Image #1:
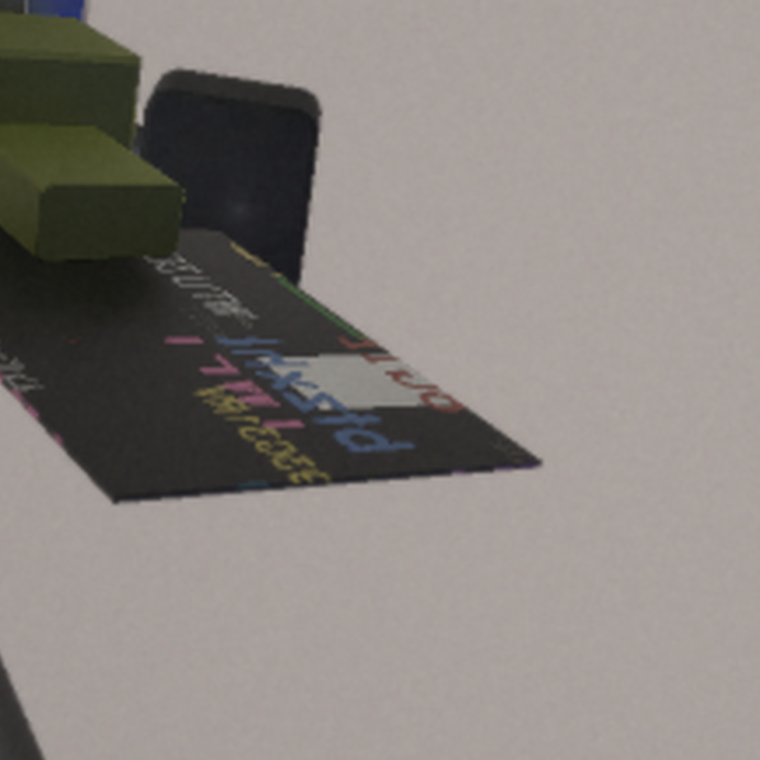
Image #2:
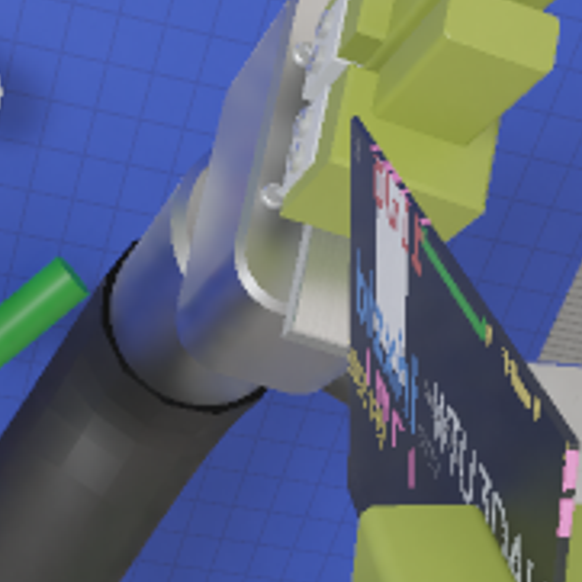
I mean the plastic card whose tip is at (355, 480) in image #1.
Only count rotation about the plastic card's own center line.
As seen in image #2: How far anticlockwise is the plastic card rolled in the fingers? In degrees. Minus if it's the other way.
5
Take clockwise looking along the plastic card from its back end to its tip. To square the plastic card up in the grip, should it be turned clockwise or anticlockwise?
clockwise
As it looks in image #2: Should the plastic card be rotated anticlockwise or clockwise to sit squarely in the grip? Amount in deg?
5 degrees clockwise
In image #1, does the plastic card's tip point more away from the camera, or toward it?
toward
